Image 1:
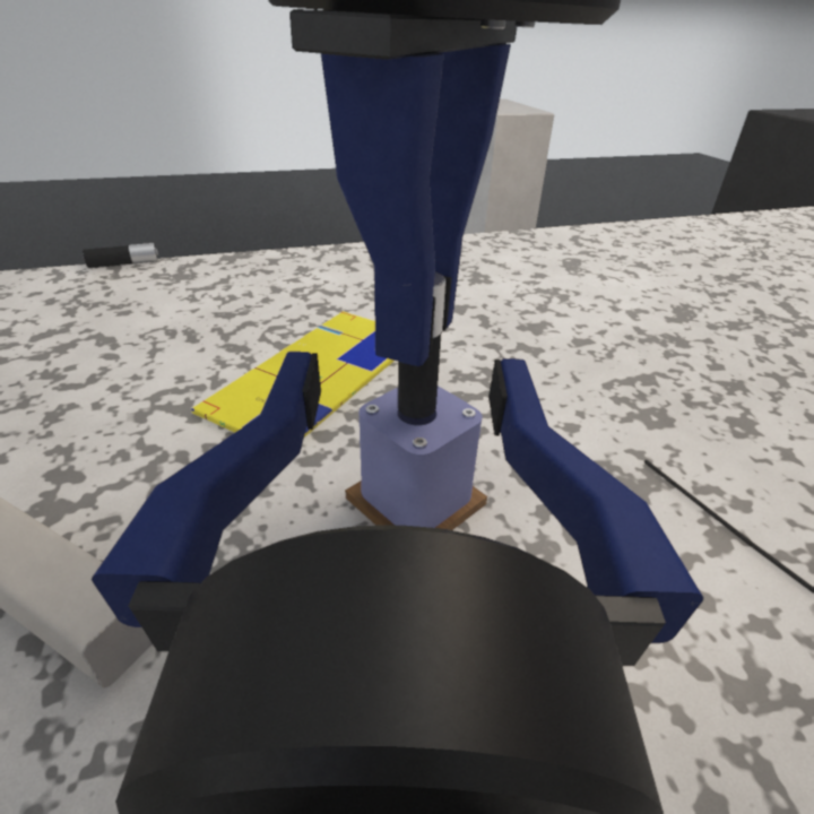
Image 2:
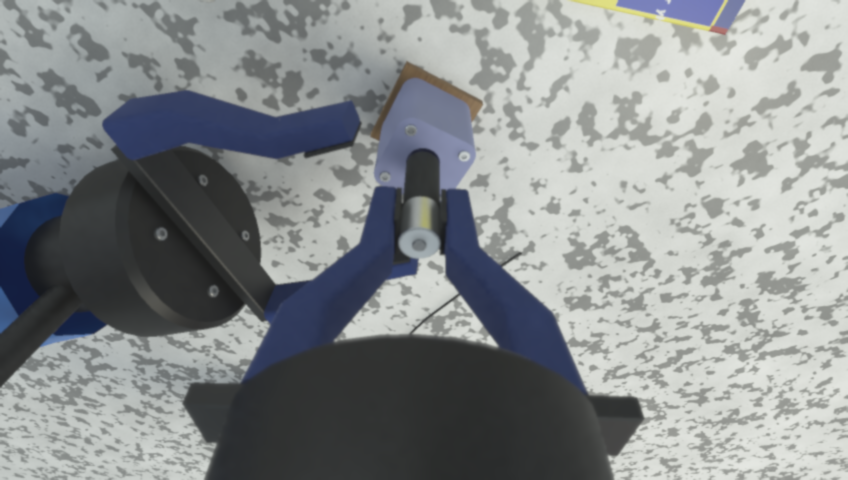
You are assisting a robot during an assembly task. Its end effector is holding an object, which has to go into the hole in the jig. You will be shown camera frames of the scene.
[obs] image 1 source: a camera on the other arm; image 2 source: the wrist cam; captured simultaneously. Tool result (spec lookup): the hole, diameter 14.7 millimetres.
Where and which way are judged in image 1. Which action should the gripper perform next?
It's lined up and straight, so push it straight in.
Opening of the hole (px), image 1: (417, 413)
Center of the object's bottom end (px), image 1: (416, 407)
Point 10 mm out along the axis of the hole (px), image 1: (418, 390)
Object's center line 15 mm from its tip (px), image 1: (418, 372)
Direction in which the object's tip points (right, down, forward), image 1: [-0.02, 0.80, 0.60]
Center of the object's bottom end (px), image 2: (422, 166)
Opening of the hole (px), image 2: (423, 163)
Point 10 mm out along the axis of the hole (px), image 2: (422, 175)
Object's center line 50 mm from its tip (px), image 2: (419, 244)
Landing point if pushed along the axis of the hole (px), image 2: (422, 162)
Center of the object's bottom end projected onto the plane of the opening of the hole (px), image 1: (416, 413)

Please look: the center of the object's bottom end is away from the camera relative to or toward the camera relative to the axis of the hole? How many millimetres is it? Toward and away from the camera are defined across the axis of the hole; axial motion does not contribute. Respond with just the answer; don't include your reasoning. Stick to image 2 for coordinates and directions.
Toward, 0.2 mm
